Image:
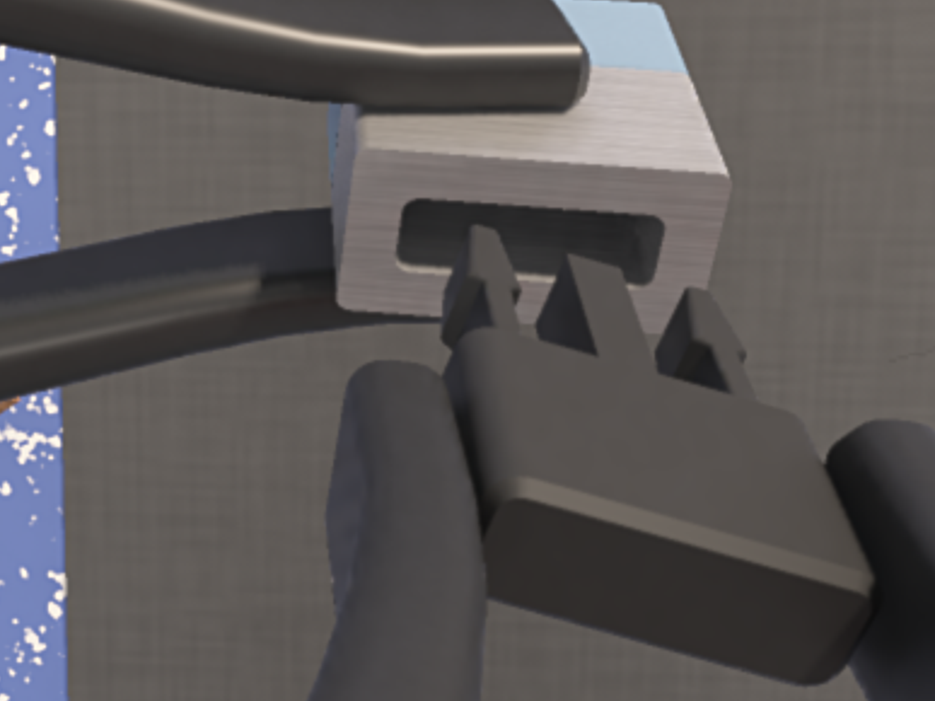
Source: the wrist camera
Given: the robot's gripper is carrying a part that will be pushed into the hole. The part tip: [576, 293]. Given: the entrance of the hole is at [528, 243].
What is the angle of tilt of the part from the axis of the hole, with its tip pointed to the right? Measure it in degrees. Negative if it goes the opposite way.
-2
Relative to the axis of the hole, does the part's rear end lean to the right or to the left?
Right
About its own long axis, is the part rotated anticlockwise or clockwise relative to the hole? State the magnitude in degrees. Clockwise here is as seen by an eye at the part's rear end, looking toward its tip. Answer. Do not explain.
13° clockwise
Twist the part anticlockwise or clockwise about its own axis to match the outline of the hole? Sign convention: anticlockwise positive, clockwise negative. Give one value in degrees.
+13
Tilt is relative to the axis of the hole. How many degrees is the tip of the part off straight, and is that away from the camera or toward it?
5°, away from the camera
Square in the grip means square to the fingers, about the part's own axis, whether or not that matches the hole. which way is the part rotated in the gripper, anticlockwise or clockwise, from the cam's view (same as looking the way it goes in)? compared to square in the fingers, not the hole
clockwise
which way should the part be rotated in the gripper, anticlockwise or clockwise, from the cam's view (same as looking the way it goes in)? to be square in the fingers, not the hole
anticlockwise
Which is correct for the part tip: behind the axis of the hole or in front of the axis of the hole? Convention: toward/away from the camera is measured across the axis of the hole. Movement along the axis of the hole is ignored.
In front
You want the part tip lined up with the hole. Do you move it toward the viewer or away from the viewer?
Away
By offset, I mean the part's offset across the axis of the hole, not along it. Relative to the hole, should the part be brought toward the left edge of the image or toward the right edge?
It should be brought toward the left edge.
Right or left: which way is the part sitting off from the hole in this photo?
right
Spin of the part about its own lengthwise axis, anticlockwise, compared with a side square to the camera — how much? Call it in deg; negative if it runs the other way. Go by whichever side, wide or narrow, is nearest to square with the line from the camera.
-36
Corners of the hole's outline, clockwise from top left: [403, 196], [668, 216], [651, 290], [392, 270]
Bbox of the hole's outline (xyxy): [392, 196, 668, 290]
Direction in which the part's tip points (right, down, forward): [0.11, -0.43, 0.90]
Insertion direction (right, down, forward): [0.11, -0.51, 0.85]
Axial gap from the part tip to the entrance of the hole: 2.1 cm
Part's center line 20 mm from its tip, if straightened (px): [611, 438]
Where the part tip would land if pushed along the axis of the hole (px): [545, 169]
